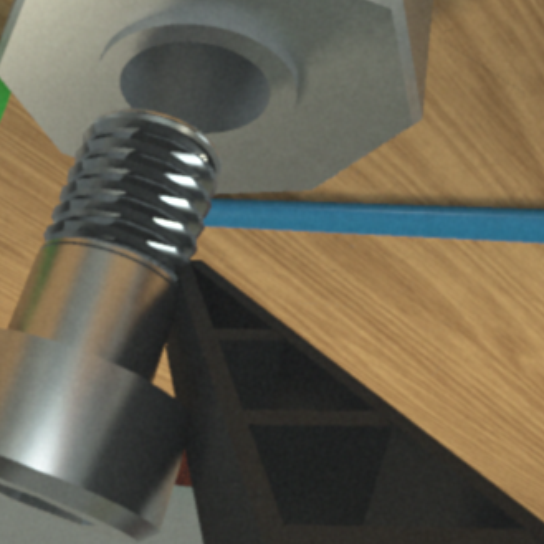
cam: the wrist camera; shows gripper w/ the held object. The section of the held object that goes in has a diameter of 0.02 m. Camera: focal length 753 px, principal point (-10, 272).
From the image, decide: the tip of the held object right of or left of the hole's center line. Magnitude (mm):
left, 3.5 mm
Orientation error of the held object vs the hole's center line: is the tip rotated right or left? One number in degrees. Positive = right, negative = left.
6
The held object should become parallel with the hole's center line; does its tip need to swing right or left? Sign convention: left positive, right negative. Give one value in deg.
6
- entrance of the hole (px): (192, 91)
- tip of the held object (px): (153, 149)
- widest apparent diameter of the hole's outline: 151 px
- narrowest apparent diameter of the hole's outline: 90 px
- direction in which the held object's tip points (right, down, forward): [0.37, -0.87, 0.32]
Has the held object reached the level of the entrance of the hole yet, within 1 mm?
no
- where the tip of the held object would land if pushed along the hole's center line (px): (168, 86)
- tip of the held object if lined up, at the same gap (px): (178, 154)
